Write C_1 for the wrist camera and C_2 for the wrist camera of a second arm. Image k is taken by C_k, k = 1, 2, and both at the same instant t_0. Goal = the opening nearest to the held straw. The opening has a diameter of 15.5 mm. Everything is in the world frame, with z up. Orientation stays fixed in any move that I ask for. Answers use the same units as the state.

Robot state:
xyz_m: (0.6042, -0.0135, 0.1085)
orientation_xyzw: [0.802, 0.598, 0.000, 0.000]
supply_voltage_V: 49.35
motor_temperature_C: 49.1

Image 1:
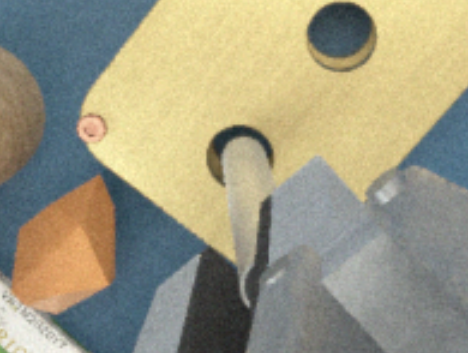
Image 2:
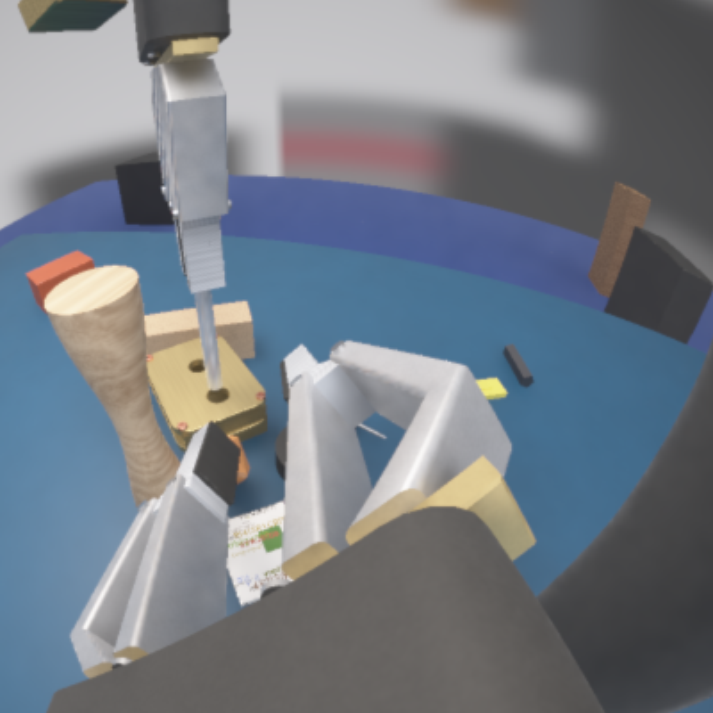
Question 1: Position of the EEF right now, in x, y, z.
(0.6042, -0.0135, 0.1085)
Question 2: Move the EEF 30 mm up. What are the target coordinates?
(0.6042, -0.0135, 0.1385)
